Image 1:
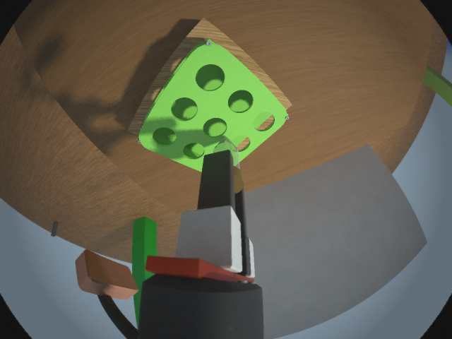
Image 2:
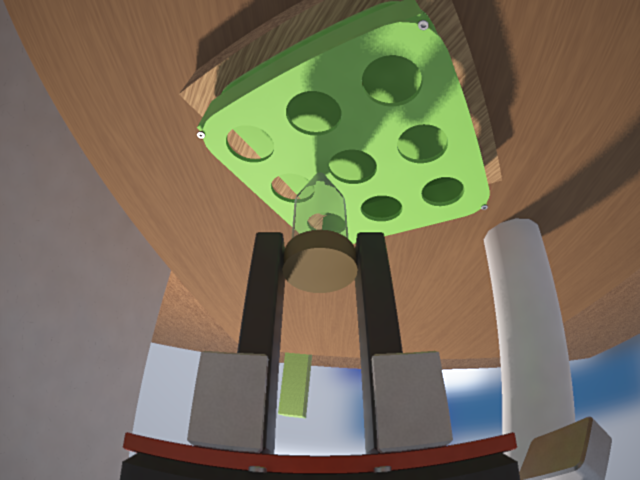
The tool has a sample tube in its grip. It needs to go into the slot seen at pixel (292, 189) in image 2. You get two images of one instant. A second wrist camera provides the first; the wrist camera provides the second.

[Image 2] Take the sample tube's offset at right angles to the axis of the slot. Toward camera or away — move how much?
16.2 mm away from the camera.
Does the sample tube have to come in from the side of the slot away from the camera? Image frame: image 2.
No
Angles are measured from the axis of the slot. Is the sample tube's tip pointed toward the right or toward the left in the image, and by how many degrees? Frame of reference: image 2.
Toward the left, 3°
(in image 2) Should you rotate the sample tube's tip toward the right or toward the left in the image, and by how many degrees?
Toward the right, 3°
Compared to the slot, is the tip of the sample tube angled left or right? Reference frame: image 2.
Left.
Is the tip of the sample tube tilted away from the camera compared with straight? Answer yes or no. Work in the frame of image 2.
yes
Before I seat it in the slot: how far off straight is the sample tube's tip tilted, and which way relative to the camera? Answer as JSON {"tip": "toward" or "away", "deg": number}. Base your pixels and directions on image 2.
{"tip": "away", "deg": 11}
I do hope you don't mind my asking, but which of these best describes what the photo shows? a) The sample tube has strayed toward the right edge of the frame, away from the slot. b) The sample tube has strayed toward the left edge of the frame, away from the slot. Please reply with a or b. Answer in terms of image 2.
a
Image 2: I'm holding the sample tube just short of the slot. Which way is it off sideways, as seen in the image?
Right.
